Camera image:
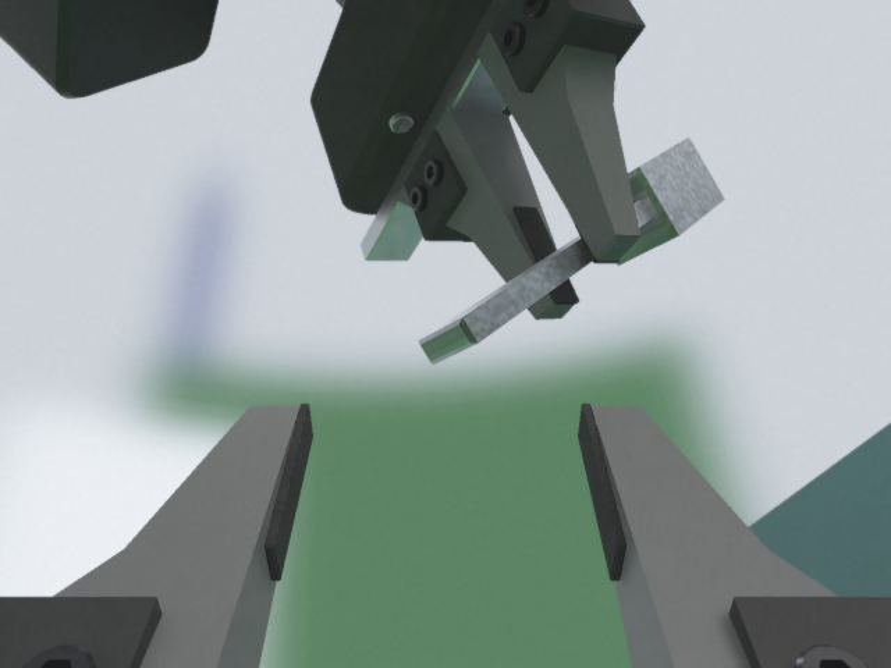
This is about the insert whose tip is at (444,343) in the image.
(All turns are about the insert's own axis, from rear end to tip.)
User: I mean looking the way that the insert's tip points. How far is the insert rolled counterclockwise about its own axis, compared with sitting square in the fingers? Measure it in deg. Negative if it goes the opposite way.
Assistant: 16.0
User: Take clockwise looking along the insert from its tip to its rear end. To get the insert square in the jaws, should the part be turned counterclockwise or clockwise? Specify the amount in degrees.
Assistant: counterclockwise, 16.0°
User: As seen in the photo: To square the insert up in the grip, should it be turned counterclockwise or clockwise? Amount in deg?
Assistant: counterclockwise, 16.0°
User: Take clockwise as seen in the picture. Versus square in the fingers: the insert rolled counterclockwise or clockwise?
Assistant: clockwise
